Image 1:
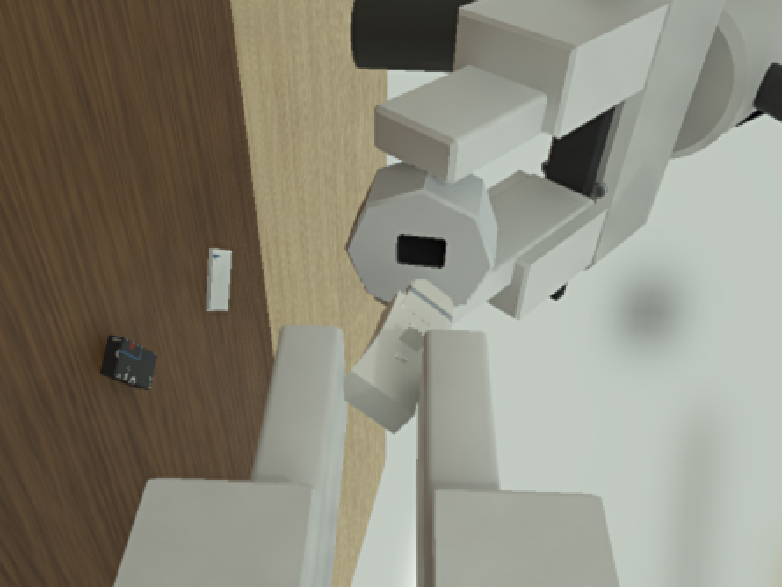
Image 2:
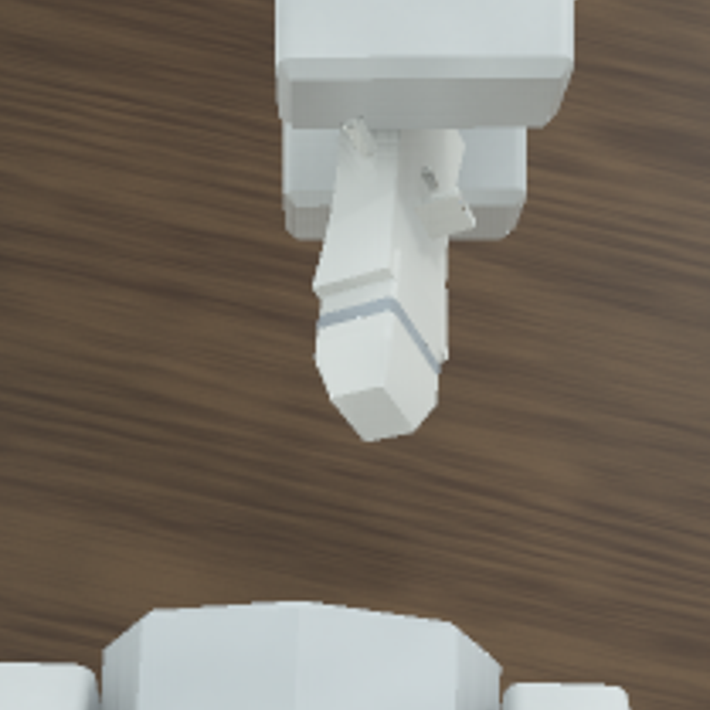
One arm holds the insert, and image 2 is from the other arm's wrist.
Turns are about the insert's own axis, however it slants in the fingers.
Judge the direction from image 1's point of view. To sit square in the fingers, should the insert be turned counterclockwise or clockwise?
counterclockwise
